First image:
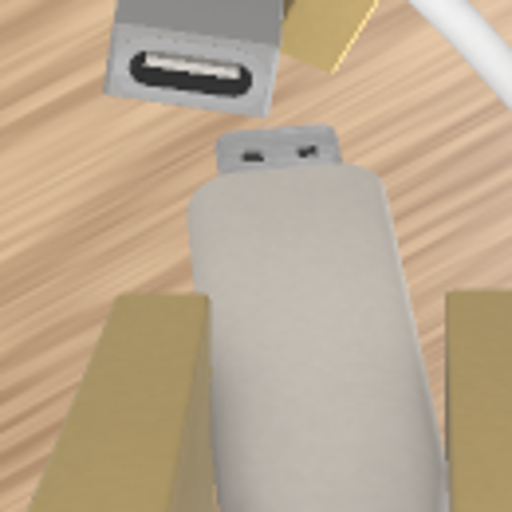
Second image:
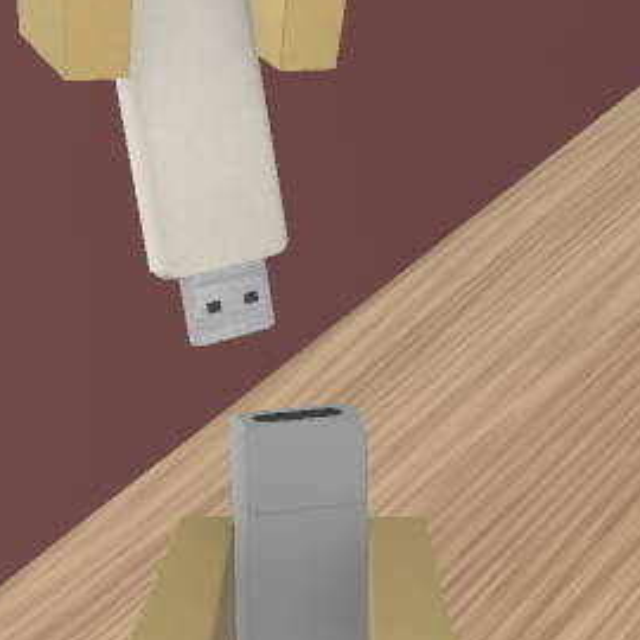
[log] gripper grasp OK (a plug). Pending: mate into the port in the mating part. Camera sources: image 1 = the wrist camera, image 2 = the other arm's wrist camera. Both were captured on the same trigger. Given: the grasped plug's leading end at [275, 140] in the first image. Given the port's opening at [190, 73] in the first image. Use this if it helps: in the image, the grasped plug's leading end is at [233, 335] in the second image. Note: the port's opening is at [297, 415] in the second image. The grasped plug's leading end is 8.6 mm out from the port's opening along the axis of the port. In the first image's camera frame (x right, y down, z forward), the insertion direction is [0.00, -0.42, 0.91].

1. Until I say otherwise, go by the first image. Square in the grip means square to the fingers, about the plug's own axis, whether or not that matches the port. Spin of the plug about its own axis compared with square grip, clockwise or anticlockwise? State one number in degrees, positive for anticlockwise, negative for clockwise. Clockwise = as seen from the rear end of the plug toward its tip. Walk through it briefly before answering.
Across its tip, its midline runs from [215, 146] to [336, 135]
Square in the fingers, that would run from [215, 146] to [336, 135]
So it's rolled about 0°
Answer: 0
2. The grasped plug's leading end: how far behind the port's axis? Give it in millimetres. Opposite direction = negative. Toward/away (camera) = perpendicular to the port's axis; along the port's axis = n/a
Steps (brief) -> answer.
The first image: tip at [275, 140], port at [190, 73]
The second image: tip at [233, 335], port at [297, 415]
Let g be the gap along the axis, d the offset away from the first image's camera, and s the offset to the right in the first image
s ≈ 6.3 mm
In the first image it looks 3.7 mm out along the axis: 0.54 g + 0.84 d - 0.03 s = 3.7
In the second image it looks 7.5 mm out along the axis: 0.96 g + 0.26 d - 0.08 s = 7.5
Solving: g = 8.6 mm, d = -0.9 mm
Answer: -0.9
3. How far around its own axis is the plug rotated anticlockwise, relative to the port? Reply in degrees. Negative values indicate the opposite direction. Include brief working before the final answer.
Across its tip, its midline runs from [215, 146] to [336, 135]
Matched to the port, that would run from [215, 136] to [335, 144]
So it's rolled about 11° anticlockwise
Answer: 11
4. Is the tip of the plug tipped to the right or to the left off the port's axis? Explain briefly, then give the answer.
Tip at [275, 140]
30 mm back along its center line: [326, 446]
If it were straight, that would be at [253, 440]
The difference has a component of 73.2 px to the right
At about 17.53 px/mm, that's 73.2 / 17.53 = 4.2 mm
Its rear end leans asin(4.2 / 30) = 8° that way, so its tip points to the left
Answer: left
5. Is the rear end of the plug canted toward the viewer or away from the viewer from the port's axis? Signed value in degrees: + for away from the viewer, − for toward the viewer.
0
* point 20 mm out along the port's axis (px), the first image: [168, 245]
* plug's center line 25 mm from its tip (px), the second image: [187, 65]
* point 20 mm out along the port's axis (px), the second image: [293, 206]
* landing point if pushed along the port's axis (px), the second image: [235, 425]
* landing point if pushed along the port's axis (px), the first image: [281, 71]
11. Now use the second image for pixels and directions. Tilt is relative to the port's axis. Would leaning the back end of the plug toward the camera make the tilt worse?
Yes
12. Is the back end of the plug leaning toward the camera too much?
Yes
